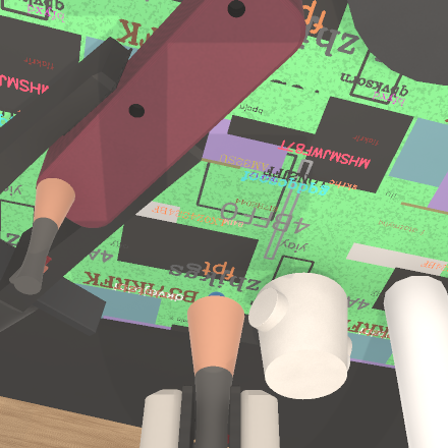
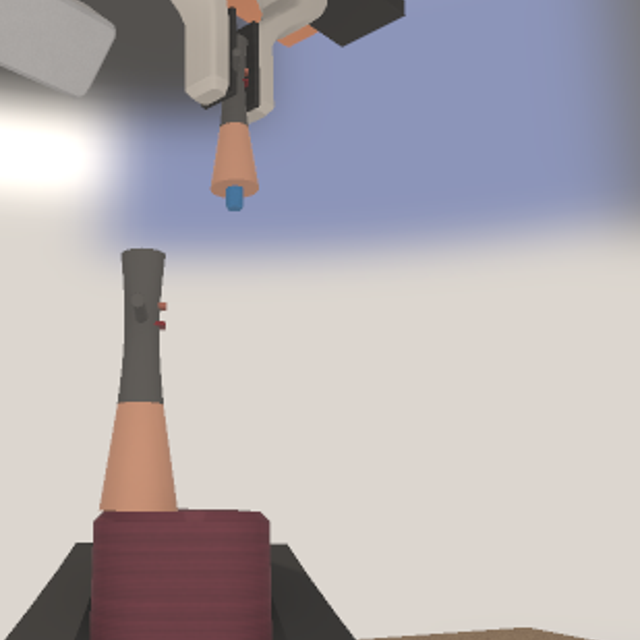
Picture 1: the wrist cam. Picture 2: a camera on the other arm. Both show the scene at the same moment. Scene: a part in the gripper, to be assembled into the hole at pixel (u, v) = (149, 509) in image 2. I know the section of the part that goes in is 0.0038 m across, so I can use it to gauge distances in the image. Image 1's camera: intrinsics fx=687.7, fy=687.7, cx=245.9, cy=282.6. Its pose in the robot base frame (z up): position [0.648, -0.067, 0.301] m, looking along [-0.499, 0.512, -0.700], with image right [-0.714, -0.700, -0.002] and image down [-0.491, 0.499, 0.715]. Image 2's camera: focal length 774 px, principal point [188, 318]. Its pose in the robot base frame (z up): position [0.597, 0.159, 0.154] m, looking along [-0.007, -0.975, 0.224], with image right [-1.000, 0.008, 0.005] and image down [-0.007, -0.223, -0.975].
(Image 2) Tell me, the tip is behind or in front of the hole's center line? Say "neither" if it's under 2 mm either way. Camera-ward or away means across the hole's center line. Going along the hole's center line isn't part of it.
behind
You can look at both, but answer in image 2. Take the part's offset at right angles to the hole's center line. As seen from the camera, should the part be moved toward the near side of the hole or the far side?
near
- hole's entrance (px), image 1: [136, 110]
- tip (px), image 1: [216, 297]
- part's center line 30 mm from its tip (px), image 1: [211, 436]
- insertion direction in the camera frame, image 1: [-0.01, -0.71, 0.71]
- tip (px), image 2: [234, 209]
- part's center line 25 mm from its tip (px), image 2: [233, 102]
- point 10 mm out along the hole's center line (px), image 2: [150, 452]
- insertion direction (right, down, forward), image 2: [0.00, 0.97, -0.23]
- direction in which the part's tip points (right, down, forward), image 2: [0.00, 0.97, -0.23]
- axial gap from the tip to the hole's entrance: 62 mm
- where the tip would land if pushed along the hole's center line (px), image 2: [237, 509]
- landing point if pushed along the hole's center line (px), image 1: [222, 117]
